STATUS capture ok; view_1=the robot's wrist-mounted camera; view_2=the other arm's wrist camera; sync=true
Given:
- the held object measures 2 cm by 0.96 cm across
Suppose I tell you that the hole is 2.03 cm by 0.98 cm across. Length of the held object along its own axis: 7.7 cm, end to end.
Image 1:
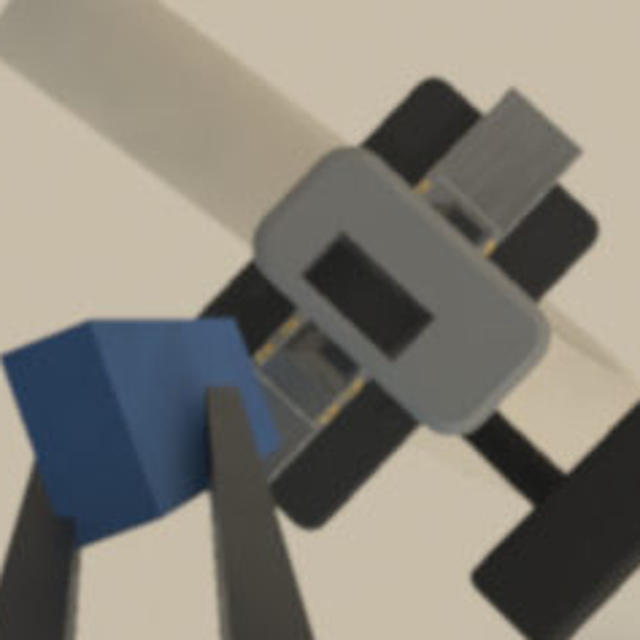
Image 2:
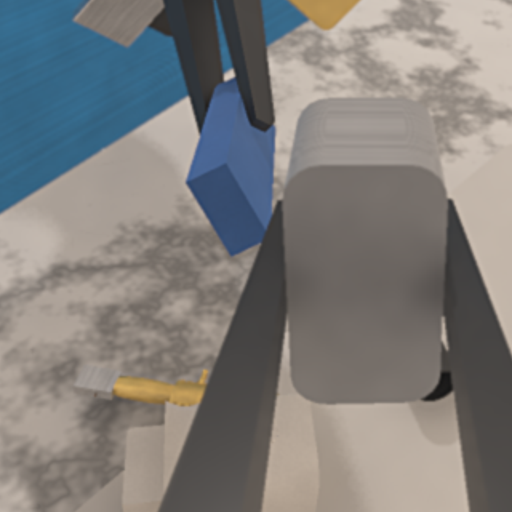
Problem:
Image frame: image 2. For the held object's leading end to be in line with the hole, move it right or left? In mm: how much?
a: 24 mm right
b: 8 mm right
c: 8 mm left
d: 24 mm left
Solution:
a
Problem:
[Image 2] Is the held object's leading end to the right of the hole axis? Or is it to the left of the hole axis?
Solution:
Left
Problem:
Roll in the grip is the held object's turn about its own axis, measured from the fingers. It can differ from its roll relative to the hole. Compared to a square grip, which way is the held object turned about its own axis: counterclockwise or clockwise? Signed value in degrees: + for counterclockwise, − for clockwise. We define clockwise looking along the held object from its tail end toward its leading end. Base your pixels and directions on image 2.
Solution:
+21
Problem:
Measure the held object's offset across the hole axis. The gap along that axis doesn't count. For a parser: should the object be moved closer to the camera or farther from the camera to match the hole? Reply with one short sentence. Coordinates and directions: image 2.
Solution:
It should be moved closer to the camera.
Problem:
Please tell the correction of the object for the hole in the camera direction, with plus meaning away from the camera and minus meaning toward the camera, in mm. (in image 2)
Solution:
-10 mm
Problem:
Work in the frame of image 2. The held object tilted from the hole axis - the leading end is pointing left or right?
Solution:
Right
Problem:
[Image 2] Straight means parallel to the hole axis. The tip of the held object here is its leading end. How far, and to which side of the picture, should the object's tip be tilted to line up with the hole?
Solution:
4° to the left
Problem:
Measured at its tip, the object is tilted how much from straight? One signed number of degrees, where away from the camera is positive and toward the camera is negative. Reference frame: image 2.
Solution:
-6°
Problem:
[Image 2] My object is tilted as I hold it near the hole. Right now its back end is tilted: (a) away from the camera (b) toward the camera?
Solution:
a
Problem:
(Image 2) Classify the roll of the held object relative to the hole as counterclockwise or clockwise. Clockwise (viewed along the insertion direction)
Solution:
Clockwise
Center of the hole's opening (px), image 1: (367,296)
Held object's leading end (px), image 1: (228,393)
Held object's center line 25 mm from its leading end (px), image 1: (193,403)
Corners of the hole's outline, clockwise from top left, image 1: (341,229), (436,317), (392,363), (298,274)
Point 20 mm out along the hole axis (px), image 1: (372,293)
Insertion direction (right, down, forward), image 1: [0.07, 0.05, 1.00]
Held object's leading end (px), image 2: (228,211)
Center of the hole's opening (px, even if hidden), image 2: (344,217)
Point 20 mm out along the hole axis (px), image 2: (346,172)
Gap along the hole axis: 12 mm
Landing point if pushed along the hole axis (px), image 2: (219,240)
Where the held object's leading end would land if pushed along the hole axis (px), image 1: (233,389)
